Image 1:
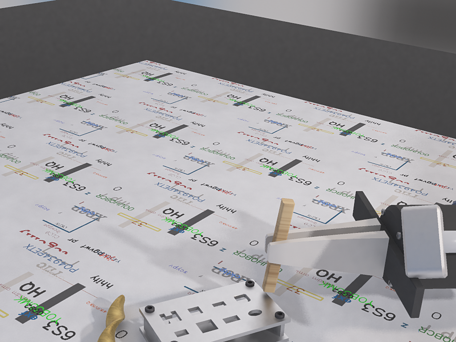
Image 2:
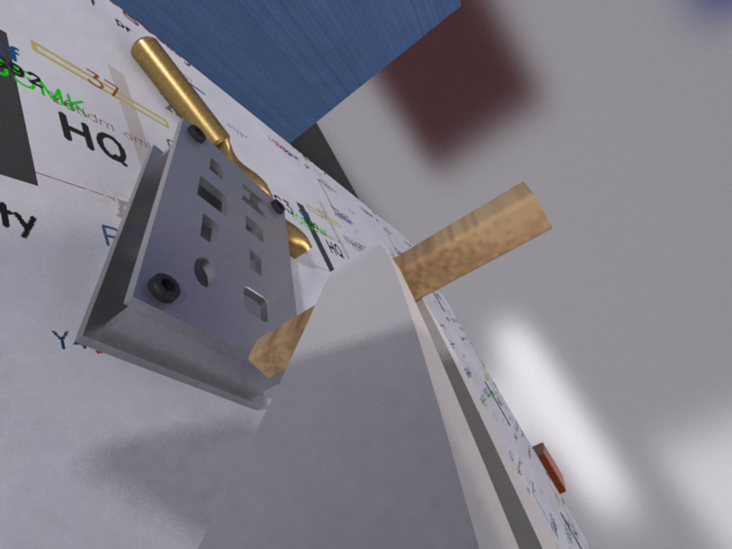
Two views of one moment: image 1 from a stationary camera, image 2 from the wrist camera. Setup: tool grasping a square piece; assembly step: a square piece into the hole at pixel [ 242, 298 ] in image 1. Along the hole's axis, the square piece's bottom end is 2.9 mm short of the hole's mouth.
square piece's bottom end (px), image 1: [268, 289]
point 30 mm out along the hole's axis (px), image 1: [244, 261]
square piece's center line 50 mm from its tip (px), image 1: [282, 227]
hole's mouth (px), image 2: [256, 304]
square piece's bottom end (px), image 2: [264, 358]
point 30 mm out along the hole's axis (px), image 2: [339, 248]
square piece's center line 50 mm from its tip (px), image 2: [440, 259]
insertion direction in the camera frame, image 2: [-0.81, 0.52, 0.26]
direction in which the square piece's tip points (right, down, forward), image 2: [-0.80, 0.48, 0.37]
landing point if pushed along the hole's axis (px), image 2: [256, 363]
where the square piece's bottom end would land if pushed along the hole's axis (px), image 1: [267, 292]

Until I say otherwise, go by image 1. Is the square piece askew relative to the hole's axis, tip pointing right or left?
left

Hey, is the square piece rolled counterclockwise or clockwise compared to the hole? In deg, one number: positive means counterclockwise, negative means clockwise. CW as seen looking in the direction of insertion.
-22

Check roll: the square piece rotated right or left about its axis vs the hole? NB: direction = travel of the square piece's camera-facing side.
left

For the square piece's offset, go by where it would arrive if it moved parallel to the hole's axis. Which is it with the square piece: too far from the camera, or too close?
Too far from the camera, 10.3 mm.

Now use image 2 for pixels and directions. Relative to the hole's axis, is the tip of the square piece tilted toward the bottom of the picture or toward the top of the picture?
up

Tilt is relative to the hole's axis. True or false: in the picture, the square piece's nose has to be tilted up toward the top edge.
False
